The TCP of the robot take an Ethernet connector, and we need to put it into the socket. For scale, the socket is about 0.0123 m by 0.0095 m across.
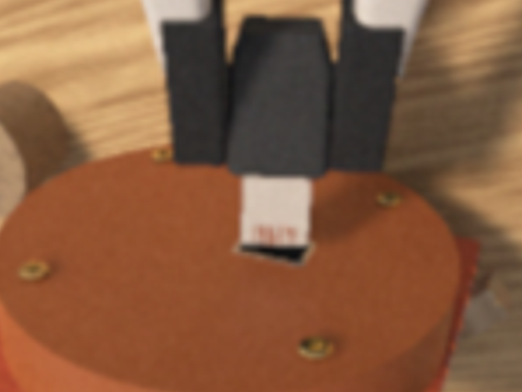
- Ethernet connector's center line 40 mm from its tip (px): [282, 24]
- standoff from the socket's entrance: 4.3 mm
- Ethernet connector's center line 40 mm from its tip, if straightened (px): [282, 24]
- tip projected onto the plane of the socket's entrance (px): [273, 255]
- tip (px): [274, 235]
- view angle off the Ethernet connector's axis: 59°
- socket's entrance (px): [274, 247]
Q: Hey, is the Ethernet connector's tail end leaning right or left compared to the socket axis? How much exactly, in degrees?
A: 0°
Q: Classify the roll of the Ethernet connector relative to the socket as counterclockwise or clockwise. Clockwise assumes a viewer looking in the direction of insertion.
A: counterclockwise
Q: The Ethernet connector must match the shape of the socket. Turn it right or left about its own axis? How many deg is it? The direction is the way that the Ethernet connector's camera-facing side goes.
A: left, 18°
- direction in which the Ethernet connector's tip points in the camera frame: [0.02, 0.91, 0.40]
